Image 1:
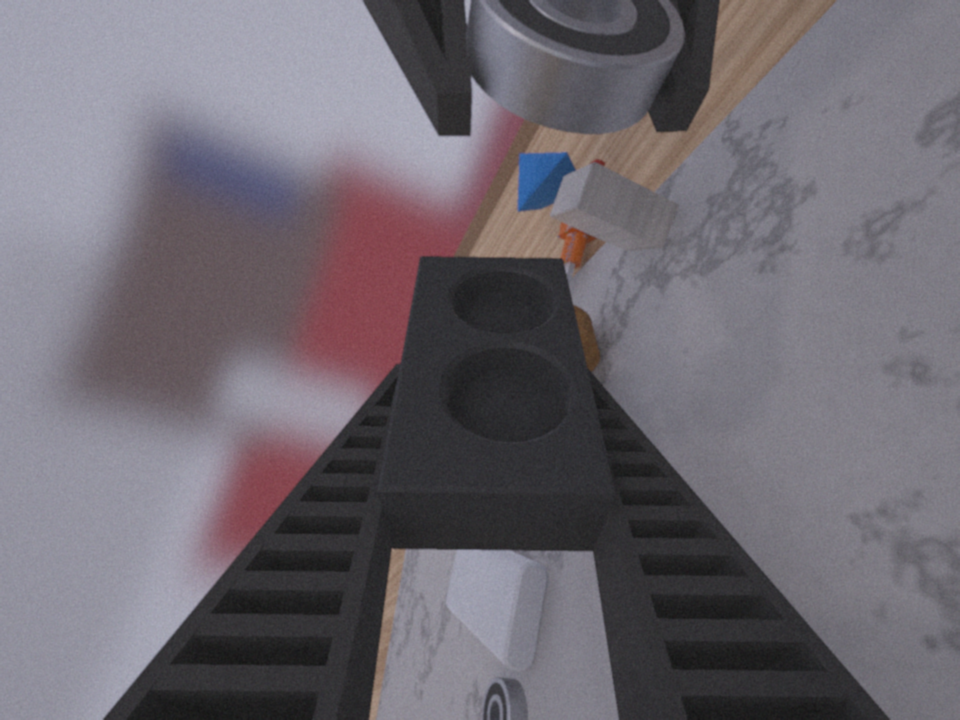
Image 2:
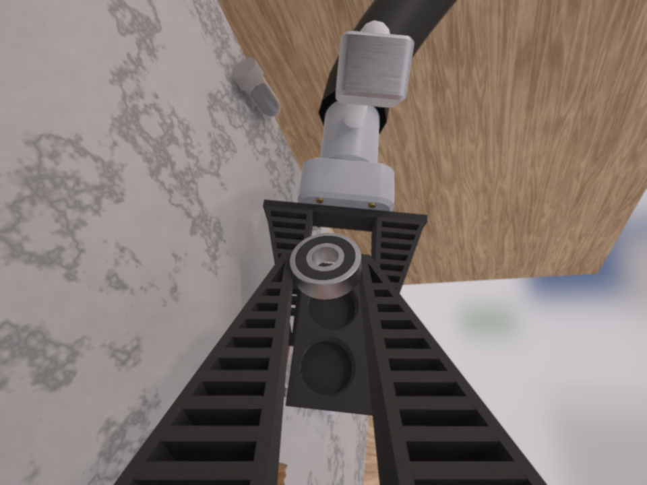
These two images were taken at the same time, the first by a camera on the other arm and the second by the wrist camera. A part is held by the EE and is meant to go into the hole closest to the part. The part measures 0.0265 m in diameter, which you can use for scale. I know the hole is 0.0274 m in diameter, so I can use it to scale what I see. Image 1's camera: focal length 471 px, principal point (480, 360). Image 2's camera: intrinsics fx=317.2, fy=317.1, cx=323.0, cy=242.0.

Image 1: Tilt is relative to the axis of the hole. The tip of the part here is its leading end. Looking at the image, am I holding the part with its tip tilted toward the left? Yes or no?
Yes

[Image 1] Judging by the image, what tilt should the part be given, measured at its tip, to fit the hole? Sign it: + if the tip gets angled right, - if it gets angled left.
11.3°

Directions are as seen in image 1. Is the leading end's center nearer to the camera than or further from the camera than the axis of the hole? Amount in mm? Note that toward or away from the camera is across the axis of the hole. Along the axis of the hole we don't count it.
5 mm further

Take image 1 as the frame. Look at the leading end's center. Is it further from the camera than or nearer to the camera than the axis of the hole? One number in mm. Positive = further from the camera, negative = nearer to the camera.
5

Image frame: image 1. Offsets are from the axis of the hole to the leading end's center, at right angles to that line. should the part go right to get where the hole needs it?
no

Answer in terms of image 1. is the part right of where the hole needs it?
yes

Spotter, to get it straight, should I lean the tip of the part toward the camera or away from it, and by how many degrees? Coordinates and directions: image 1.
Toward the camera, 16.4°

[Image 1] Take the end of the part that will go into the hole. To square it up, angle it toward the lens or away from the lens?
Toward the lens
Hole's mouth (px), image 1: (507, 387)
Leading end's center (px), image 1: (560, 69)
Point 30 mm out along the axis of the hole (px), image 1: (516, 268)
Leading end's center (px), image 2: (327, 271)
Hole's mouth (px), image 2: (332, 304)
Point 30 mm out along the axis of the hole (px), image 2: (335, 285)
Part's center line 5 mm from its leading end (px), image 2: (326, 262)
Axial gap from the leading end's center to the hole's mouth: 59 mm
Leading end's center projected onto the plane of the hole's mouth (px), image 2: (323, 311)
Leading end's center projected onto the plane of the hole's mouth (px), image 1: (526, 371)

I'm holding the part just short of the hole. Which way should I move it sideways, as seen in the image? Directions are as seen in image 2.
Right.

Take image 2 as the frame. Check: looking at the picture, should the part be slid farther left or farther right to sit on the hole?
Farther right
